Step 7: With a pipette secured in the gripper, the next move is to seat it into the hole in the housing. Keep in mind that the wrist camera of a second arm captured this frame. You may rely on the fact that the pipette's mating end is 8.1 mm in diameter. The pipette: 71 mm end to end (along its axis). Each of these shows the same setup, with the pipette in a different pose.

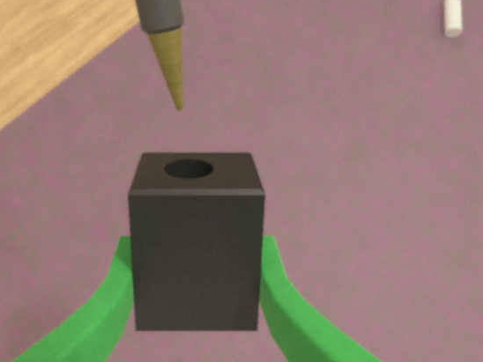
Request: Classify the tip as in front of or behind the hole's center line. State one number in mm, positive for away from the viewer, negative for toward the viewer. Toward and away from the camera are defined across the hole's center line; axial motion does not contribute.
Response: 11.3
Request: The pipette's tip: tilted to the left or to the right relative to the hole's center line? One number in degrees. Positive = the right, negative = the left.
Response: 10
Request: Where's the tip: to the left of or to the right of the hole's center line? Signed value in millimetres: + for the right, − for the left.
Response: -2.0
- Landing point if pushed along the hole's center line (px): [180, 150]

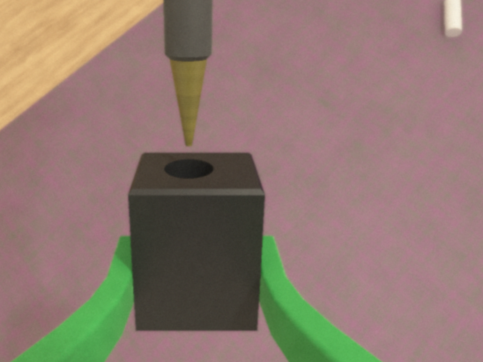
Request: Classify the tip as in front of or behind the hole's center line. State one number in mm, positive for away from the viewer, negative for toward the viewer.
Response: 0.0
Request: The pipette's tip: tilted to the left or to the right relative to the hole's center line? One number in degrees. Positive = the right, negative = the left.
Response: 0
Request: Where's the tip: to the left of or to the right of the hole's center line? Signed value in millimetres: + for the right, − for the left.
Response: 0.0
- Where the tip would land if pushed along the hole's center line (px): [188, 168]

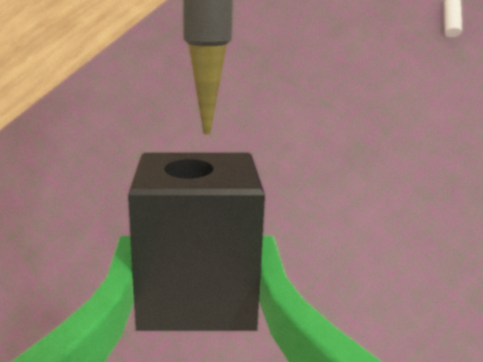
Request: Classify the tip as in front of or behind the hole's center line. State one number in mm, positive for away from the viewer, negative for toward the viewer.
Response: -1.0
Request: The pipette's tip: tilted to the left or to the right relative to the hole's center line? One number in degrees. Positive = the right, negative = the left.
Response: 0
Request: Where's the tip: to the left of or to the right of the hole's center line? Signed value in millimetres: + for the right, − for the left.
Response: 4.0
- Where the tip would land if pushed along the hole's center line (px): [206, 170]

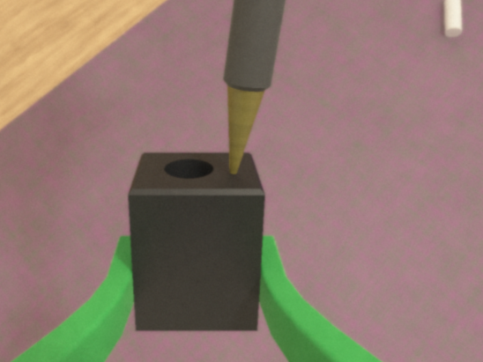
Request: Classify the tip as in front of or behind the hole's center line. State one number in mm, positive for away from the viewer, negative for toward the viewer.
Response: -2.5
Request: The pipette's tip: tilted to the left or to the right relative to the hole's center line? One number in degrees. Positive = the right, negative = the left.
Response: -6
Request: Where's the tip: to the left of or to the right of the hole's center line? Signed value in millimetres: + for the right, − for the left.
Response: 10.0
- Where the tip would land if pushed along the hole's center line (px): [233, 173]

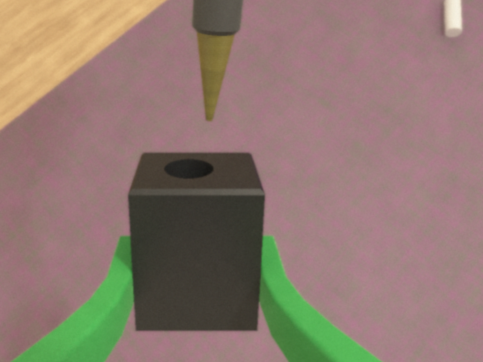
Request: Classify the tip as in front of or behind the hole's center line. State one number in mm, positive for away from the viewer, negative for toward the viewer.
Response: 1.5
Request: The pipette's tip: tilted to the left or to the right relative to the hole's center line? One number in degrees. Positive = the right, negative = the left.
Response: -3
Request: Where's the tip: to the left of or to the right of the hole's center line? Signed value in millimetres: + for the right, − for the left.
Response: 4.6
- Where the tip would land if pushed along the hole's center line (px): [208, 165]
